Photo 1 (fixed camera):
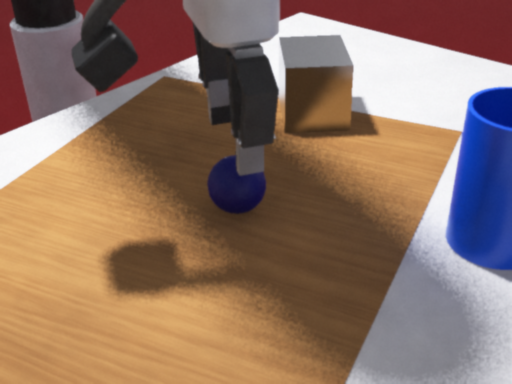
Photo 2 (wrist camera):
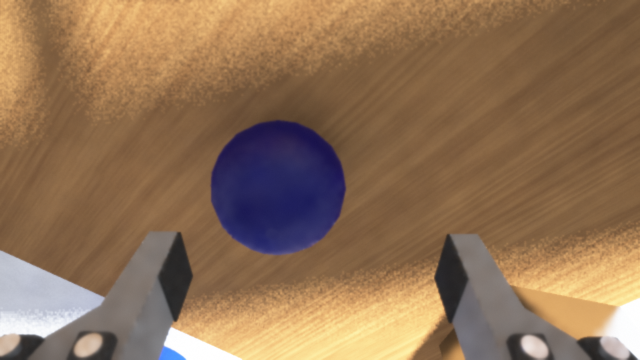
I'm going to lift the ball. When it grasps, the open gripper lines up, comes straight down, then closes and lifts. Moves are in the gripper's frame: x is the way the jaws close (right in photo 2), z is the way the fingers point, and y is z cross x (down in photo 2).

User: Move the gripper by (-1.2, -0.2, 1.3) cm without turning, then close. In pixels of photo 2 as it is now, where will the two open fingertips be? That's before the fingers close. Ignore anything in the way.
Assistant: (158, 219) and (389, 221)

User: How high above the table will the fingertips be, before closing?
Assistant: 3.7 cm

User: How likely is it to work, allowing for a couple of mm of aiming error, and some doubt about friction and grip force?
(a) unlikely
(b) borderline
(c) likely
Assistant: a

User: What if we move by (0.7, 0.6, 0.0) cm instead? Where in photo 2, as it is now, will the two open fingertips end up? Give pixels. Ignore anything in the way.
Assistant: (215, 269) and (459, 270)

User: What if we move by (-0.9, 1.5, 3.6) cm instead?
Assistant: (199, 211) and (383, 213)

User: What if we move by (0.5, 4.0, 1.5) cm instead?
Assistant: (233, 298) and (420, 299)
